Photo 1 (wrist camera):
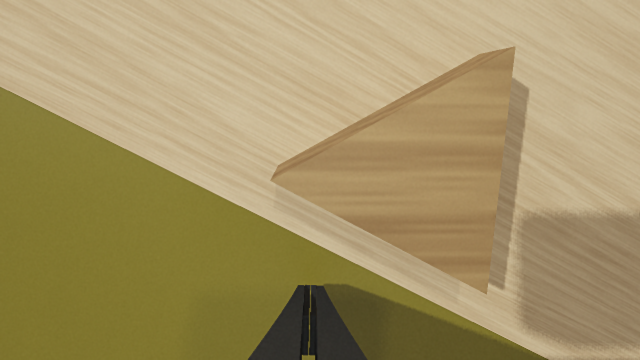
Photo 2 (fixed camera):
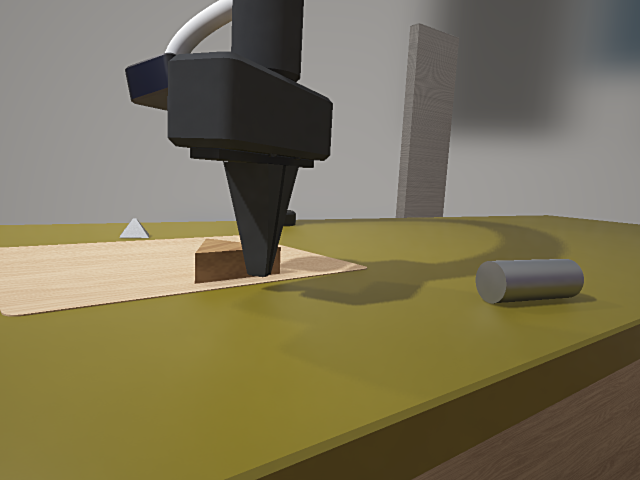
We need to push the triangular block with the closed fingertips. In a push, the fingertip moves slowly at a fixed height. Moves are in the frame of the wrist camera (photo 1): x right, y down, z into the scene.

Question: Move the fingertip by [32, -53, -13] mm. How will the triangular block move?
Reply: It slides, and turns clockwise by about 30° (seen from above).

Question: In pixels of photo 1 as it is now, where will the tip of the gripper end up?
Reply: [416, 134]

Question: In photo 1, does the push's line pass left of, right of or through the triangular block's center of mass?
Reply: Left of it
